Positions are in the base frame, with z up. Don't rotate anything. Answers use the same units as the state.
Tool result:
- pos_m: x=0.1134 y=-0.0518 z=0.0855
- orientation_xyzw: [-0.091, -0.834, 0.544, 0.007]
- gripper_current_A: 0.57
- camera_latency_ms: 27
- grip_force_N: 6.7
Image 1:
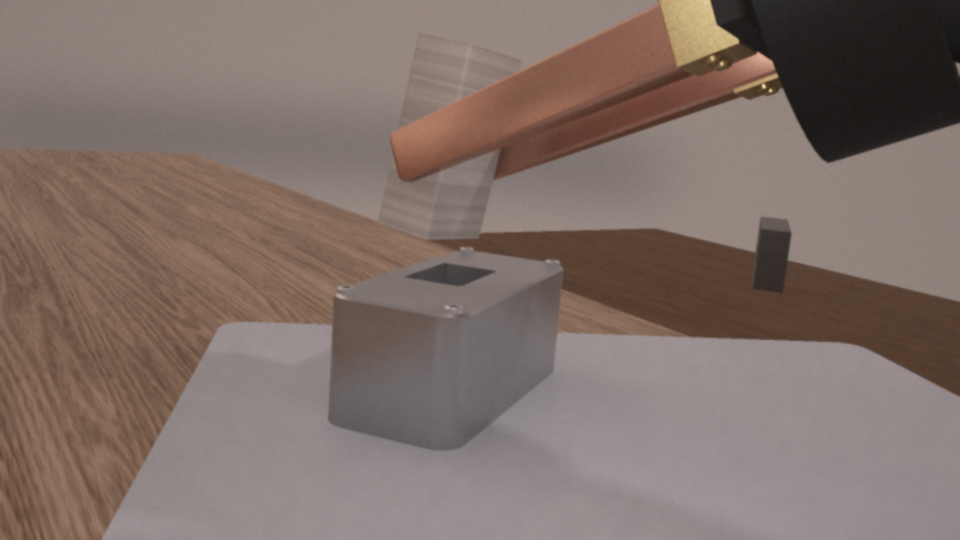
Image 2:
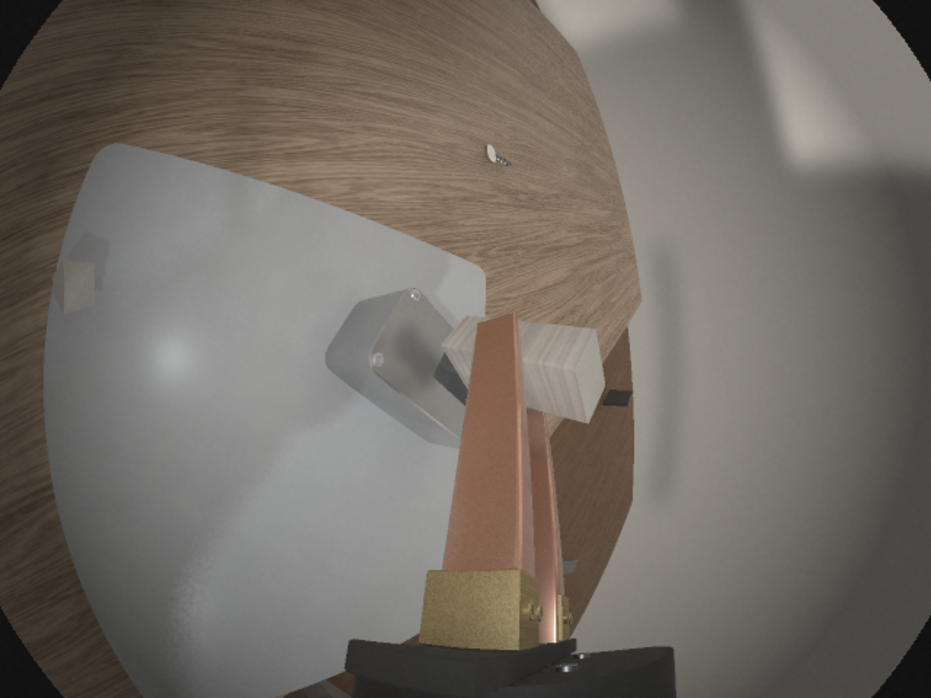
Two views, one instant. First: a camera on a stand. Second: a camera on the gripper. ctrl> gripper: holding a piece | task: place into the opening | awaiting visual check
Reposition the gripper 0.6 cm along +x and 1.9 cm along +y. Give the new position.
x=0.1194 y=-0.0328 z=0.0855
